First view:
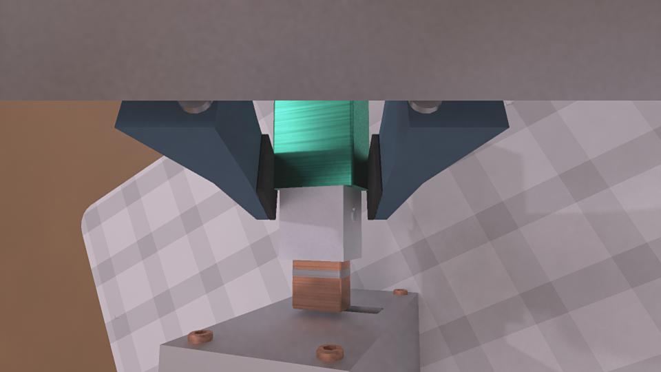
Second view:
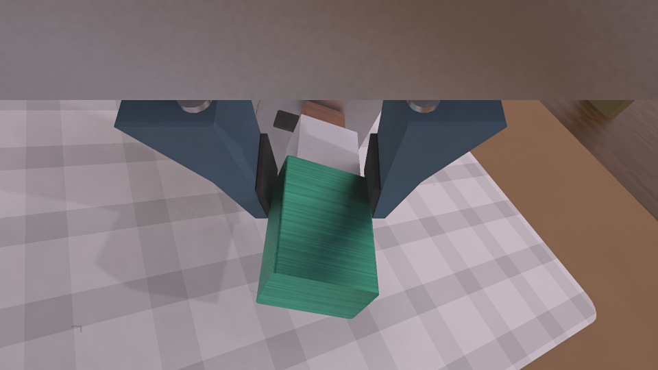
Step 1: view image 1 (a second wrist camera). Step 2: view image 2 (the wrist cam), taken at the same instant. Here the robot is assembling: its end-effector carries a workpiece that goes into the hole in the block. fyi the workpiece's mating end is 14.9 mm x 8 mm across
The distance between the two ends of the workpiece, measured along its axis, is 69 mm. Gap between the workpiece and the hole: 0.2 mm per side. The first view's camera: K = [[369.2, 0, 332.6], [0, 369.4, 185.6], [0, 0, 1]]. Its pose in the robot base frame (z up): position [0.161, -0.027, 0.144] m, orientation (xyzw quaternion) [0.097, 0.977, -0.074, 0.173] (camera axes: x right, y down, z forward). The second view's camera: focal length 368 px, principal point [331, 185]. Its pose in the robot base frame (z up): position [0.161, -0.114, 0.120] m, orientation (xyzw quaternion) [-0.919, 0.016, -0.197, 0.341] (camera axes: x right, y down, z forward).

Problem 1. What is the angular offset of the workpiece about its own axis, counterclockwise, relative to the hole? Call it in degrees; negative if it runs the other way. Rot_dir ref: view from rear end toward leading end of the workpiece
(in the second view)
-1.9
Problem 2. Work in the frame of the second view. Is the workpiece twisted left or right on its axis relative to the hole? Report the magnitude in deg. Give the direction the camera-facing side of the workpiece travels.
1.9° right
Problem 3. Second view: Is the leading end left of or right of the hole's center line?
right
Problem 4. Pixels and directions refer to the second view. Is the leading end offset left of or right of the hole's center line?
right
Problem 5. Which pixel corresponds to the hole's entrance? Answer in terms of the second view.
[295, 124]
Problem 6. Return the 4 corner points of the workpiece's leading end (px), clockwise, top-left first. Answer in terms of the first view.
[292, 308], [305, 303], [349, 307], [339, 312]
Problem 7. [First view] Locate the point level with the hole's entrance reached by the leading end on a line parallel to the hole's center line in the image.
[321, 312]
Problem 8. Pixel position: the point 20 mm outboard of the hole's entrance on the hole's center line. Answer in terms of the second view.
[291, 161]
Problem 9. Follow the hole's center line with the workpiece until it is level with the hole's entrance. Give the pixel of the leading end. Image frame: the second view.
[321, 113]
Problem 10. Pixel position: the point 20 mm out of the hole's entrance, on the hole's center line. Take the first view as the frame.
[355, 240]
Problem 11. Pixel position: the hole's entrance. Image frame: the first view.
[355, 309]
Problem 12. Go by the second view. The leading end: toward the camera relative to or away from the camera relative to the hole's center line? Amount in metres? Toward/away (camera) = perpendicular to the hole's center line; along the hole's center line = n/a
0.0060 m toward
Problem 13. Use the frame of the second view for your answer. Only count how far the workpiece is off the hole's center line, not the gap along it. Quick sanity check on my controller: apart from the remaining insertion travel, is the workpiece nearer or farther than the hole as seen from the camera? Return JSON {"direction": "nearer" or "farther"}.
{"direction": "nearer"}
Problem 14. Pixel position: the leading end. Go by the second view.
[321, 115]
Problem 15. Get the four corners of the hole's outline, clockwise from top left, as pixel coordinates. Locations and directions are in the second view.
[278, 109], [318, 121], [311, 137], [272, 126]
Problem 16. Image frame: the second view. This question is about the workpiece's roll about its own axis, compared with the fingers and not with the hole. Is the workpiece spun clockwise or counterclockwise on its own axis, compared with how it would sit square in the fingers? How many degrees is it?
22.5° clockwise
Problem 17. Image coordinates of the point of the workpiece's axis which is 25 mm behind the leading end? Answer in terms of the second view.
[320, 164]
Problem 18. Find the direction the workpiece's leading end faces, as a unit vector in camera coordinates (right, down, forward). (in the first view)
[0.00, 0.99, -0.12]
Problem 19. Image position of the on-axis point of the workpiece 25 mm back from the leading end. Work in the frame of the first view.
[321, 218]
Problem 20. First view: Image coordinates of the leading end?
[321, 307]
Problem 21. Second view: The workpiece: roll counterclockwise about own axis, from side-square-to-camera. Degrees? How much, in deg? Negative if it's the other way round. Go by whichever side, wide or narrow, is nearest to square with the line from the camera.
-20.0
